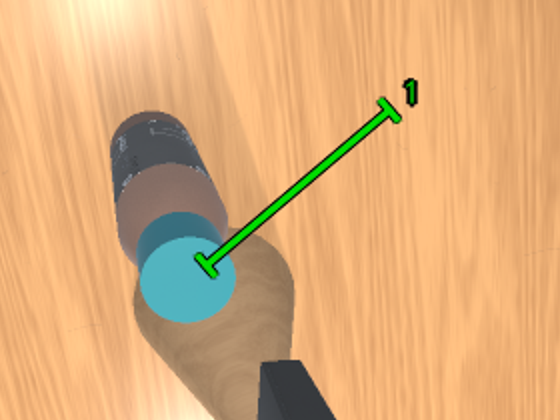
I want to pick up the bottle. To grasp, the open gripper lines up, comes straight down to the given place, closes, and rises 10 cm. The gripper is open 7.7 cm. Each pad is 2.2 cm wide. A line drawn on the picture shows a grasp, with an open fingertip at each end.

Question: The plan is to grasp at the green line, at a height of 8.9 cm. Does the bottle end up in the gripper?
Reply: No.
